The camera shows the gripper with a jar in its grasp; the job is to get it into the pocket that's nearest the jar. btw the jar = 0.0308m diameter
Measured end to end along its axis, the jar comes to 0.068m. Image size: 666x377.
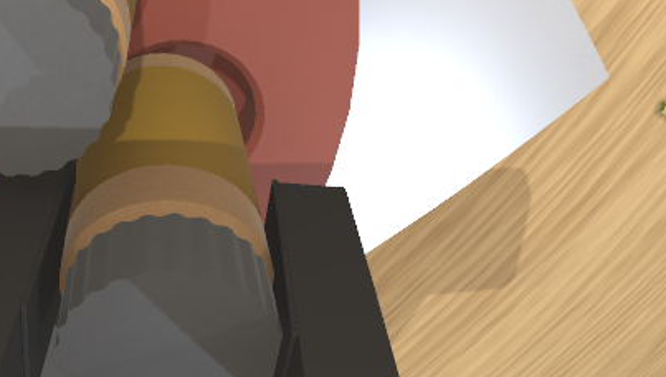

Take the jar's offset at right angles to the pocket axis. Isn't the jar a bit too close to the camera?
Yes
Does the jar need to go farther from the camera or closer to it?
Farther from the camera, by 1.1 mm.
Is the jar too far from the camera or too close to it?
Too close to the camera, by 1.1 mm.
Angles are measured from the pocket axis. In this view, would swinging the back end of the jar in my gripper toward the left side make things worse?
No
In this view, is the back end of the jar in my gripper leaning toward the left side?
No
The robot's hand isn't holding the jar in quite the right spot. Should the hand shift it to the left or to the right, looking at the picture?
It should shift it to the right.
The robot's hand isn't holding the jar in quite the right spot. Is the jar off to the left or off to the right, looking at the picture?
It's off to the left.
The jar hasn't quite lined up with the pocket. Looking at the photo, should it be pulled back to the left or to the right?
It should be pulled back to the right.
